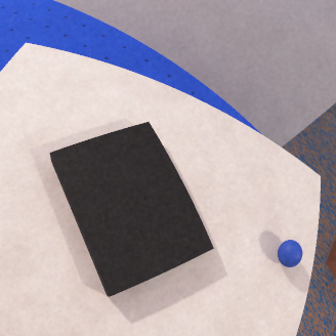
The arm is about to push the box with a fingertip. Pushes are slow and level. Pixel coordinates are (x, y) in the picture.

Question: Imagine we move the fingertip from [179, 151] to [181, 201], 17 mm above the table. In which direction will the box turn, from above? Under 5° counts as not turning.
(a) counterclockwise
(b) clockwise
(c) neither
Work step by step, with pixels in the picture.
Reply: In the picture, it goes mostly down.
The center of mass is at [131, 201].
The push's line passes right of the center of mass.
Pushing down, right of the center of mass, turns it clockwise.
Answer: b
